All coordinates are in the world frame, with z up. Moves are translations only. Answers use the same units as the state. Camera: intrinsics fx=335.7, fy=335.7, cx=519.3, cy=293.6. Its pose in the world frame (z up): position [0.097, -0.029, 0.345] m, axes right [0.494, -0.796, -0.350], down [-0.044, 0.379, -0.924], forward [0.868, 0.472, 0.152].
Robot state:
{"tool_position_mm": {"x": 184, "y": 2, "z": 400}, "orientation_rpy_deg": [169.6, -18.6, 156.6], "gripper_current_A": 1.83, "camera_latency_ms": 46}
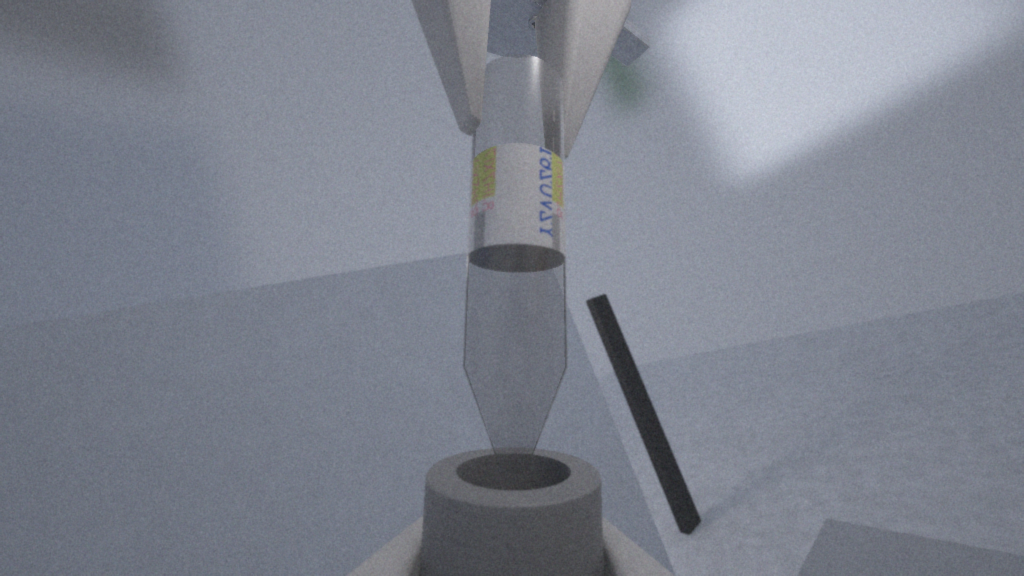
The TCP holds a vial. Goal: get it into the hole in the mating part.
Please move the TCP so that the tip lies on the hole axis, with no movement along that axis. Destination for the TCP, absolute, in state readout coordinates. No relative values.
{"x": 184, "y": 2, "z": 400}
